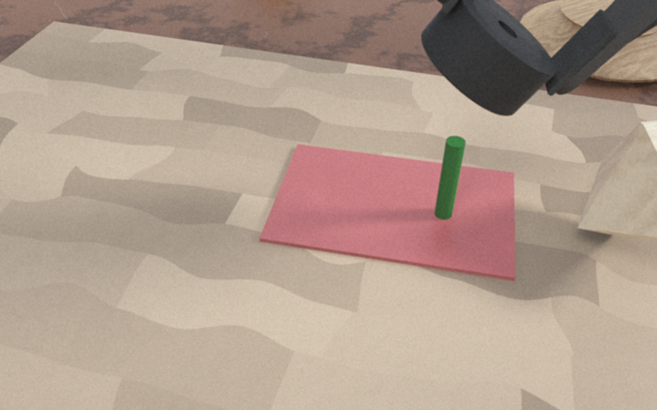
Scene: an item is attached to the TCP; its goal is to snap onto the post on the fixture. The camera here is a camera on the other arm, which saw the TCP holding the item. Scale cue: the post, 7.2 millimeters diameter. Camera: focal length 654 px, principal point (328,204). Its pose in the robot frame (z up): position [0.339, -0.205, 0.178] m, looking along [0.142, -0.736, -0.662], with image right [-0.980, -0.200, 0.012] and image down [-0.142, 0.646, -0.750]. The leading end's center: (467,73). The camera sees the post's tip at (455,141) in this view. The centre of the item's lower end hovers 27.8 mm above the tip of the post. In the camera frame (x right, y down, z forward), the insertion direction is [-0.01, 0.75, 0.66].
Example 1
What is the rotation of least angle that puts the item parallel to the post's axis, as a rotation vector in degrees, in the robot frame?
[-7, 33, 0]

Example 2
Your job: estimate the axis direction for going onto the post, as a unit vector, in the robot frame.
[0.00, 0.00, -1.00]

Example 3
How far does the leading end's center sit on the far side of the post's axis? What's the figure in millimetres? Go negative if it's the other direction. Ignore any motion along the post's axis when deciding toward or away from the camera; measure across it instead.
+0.6

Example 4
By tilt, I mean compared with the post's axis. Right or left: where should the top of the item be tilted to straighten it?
left

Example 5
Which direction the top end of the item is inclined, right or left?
It is inclined to the right.

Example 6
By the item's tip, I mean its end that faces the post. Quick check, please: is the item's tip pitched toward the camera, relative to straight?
Yes

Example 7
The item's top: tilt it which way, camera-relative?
Toward the camera.

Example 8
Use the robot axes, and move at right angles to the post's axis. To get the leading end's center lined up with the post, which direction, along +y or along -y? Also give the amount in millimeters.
+y, 0.6 mm
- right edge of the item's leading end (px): (514,110)
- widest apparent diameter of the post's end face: 20 px
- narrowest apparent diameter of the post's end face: 11 px
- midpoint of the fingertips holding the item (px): (495,43)
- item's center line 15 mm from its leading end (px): (498,39)
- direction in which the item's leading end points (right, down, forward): [-0.56, 0.62, 0.55]
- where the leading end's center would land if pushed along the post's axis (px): (455,140)
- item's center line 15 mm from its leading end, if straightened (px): (474,32)
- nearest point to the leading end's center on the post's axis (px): (467,73)
